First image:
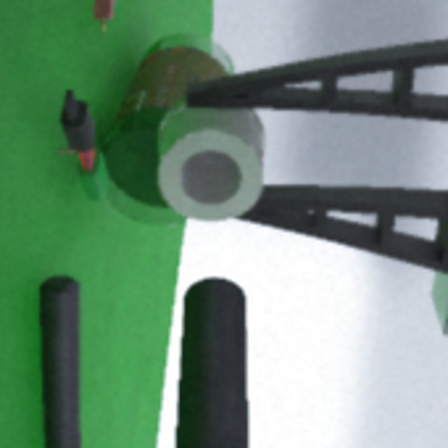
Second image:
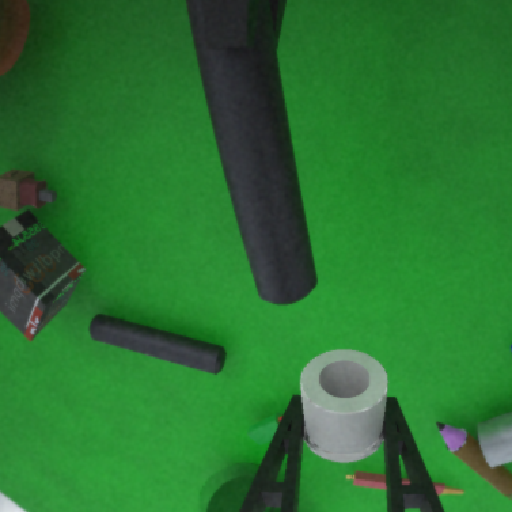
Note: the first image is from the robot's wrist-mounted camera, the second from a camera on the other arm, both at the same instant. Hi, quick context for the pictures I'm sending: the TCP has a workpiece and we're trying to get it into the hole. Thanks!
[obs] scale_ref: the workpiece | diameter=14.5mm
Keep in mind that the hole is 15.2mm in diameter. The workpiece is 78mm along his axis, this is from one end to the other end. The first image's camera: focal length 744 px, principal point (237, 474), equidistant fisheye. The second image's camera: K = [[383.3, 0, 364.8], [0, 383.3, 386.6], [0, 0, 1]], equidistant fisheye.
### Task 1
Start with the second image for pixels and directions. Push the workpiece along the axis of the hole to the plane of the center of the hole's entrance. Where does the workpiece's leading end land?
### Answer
(298, 380)

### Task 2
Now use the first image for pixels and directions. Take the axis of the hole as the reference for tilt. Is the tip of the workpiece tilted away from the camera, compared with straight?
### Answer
No

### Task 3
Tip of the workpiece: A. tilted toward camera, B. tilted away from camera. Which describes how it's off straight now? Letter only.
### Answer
A

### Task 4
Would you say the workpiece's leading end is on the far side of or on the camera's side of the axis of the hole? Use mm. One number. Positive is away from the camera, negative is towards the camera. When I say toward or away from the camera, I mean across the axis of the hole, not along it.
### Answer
14

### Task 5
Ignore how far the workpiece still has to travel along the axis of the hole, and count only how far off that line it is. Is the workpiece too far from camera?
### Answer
Yes

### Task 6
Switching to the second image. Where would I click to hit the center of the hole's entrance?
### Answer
(344, 378)

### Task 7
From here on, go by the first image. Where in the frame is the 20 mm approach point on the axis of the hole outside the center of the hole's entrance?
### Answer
(209, 217)

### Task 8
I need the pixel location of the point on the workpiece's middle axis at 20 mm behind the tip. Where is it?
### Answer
(213, 360)

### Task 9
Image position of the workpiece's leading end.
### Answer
(215, 293)

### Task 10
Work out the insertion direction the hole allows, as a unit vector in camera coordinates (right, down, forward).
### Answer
[-0.02, -0.76, 0.65]

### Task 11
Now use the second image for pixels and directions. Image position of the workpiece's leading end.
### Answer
(289, 292)

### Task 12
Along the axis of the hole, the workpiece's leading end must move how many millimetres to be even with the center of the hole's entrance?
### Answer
31 mm

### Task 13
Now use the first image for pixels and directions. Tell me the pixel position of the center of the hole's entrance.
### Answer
(210, 178)

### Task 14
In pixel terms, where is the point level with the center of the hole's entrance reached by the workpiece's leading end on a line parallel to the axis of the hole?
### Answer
(215, 225)

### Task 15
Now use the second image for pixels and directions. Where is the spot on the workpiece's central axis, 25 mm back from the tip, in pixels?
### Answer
(265, 194)

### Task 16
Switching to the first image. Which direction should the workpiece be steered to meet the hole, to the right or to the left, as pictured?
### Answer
It should be steered to the left.

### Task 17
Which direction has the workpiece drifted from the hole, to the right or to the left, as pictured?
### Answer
It has drifted to the right.

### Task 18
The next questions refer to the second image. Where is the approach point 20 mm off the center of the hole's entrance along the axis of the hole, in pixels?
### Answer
(345, 324)

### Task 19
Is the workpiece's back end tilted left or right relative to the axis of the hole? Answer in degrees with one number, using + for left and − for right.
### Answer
8.1

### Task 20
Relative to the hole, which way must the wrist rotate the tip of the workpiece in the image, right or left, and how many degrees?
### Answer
Left, 8.1 degrees
